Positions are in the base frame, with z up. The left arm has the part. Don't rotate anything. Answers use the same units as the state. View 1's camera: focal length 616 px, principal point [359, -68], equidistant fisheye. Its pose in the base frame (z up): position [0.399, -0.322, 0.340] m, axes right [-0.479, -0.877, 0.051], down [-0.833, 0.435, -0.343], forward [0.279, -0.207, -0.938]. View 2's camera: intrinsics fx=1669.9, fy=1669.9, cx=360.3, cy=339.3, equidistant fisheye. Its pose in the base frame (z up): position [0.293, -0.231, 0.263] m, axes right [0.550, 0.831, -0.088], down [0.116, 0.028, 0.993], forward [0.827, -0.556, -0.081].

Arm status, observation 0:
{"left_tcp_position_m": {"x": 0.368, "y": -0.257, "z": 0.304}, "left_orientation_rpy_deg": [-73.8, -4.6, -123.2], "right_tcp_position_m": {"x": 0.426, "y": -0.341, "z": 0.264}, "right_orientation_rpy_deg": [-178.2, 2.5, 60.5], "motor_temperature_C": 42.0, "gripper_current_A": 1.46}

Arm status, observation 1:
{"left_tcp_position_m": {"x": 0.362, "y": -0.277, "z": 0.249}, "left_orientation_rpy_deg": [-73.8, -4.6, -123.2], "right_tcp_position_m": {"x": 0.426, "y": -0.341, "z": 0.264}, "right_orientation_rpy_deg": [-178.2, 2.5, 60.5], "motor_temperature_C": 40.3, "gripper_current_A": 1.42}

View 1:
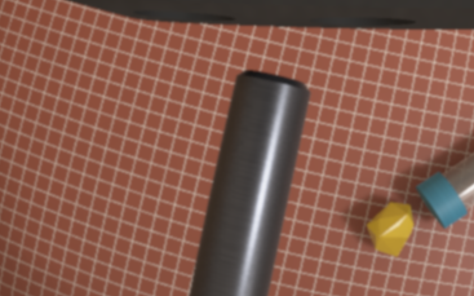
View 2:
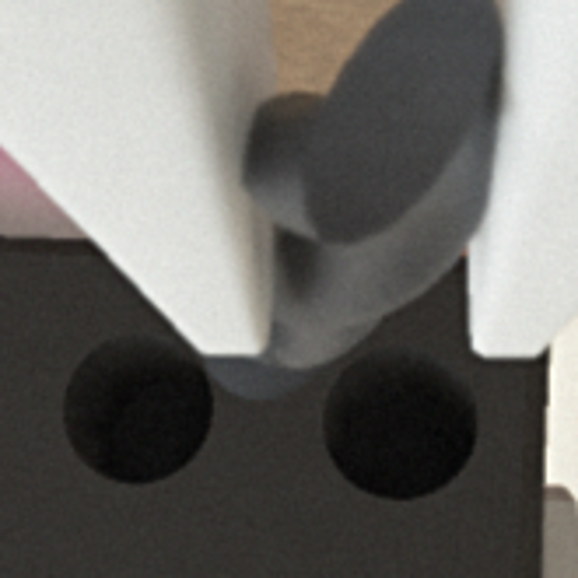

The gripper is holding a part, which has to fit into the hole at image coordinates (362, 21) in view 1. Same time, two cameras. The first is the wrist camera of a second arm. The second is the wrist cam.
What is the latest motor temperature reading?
40.3 C
